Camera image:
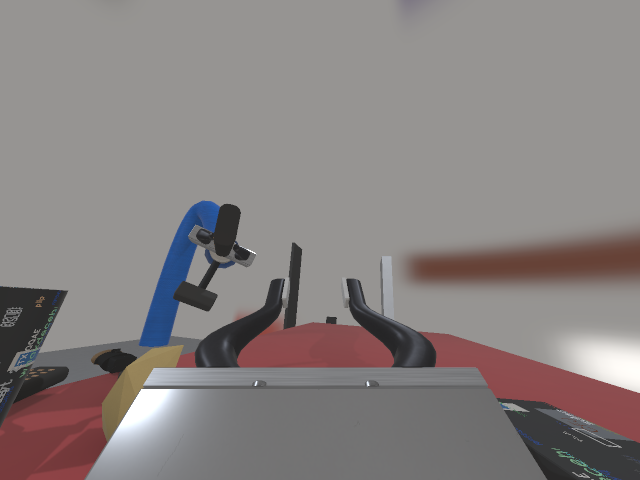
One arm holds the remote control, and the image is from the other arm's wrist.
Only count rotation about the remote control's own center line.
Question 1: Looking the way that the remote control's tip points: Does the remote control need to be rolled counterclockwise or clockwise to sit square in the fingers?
Counterclockwise

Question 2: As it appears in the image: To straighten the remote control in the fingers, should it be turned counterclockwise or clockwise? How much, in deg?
Clockwise, 18°

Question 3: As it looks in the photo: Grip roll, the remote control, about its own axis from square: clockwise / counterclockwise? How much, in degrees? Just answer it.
Counterclockwise, 18°

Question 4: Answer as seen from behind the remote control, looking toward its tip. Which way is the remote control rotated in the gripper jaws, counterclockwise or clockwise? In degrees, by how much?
Clockwise, 18°
